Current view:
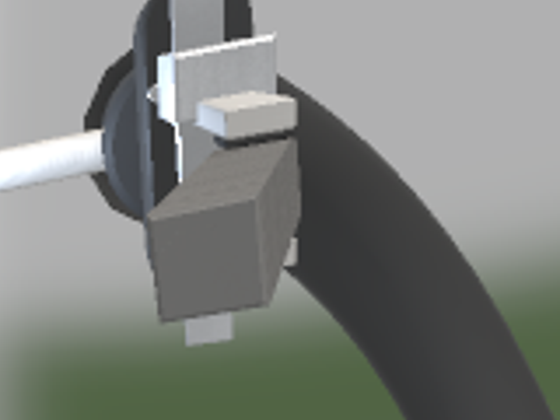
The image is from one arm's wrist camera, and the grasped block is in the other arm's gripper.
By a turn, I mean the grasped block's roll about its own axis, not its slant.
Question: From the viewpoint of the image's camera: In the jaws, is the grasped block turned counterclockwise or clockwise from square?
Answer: counterclockwise
